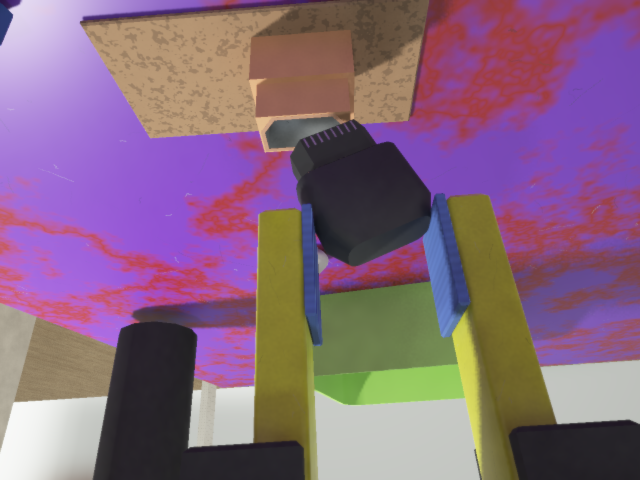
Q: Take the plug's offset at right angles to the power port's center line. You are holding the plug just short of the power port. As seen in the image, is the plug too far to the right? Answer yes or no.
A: Yes

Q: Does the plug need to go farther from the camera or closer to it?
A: Farther from the camera, by 4.4 mm.

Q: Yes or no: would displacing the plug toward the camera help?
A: No

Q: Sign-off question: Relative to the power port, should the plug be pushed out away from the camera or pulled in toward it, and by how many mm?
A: Out away from the camera, 4.4 mm

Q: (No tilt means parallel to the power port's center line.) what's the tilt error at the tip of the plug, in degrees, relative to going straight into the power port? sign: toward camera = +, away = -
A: -5°

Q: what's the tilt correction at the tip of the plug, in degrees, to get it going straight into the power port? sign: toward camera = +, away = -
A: +5°

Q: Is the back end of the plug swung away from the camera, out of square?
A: No

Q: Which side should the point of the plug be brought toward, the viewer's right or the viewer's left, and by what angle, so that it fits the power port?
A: The viewer's right, 23°
